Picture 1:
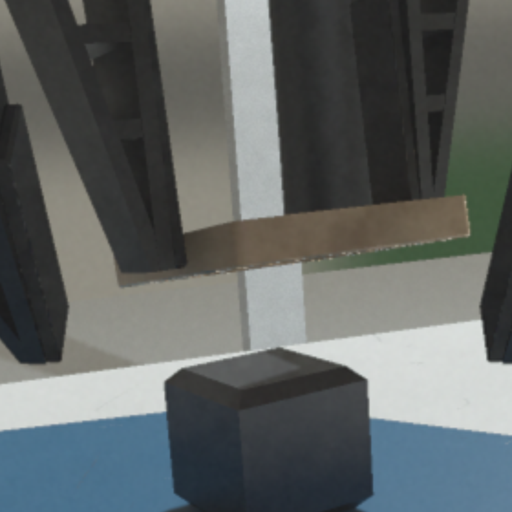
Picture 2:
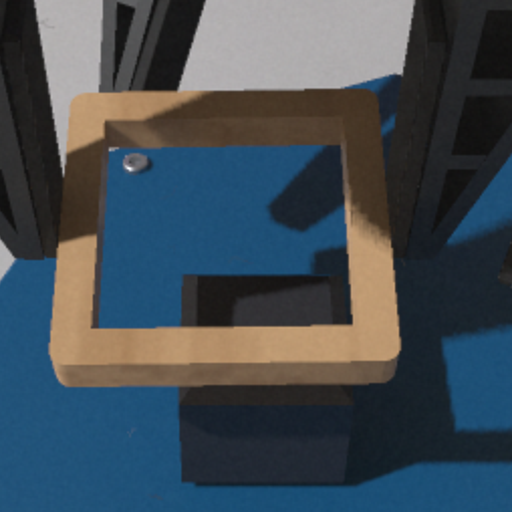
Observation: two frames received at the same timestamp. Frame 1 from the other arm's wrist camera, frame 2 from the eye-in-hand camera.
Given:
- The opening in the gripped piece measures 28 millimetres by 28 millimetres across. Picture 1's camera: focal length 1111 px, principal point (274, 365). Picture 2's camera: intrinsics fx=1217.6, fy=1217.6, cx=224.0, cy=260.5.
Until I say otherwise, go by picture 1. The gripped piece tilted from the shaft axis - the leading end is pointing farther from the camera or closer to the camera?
Closer

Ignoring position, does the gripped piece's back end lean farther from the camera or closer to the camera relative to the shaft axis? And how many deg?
Farther, 9°

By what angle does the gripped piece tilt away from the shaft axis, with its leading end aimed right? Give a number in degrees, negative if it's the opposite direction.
+4

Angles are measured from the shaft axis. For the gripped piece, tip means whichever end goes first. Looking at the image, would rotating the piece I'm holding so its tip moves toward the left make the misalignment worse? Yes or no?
No

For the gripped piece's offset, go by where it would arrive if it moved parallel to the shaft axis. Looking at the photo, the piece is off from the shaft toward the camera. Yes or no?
No

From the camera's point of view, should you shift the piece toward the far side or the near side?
The near side

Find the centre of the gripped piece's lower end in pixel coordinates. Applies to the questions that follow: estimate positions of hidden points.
(288, 263)

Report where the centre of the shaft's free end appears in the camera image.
(262, 366)

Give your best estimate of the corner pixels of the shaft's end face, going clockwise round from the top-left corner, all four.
(181, 367), (279, 346), (346, 365), (242, 389)

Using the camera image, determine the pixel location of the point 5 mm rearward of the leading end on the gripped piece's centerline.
(282, 227)

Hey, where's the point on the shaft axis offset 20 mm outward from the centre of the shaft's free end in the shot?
(252, 223)

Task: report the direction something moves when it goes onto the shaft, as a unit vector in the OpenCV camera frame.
[0.07, 0.97, 0.24]

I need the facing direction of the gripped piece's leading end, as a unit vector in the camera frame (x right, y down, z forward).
[0.14, 0.99, 0.08]

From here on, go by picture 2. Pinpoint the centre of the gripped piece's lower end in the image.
(225, 243)

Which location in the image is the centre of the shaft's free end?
(264, 326)

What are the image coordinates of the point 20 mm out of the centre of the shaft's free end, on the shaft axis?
(268, 211)

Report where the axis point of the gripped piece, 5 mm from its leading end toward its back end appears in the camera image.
(224, 219)

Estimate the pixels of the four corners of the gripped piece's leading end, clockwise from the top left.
(76, 121), (373, 117), (396, 384), (55, 388)

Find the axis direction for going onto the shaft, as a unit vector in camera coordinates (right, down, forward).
[0.00, 0.68, 0.74]

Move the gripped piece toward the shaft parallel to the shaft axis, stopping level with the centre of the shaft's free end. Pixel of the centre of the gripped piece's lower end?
(225, 321)

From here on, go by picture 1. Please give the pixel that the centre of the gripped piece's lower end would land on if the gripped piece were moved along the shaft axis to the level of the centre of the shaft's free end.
(294, 361)
